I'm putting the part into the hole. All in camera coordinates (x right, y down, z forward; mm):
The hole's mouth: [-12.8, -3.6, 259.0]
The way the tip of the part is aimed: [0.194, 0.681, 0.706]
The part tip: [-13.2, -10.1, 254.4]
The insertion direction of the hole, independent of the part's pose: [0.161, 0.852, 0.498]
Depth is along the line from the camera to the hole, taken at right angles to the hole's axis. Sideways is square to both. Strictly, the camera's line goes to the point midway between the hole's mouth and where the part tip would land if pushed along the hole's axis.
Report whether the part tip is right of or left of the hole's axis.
Right

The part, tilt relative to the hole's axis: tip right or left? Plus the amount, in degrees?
Right, 4°

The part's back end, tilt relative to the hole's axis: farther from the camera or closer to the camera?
Closer

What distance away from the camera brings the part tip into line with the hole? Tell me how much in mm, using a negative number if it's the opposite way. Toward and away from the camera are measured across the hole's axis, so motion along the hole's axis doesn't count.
+0.8
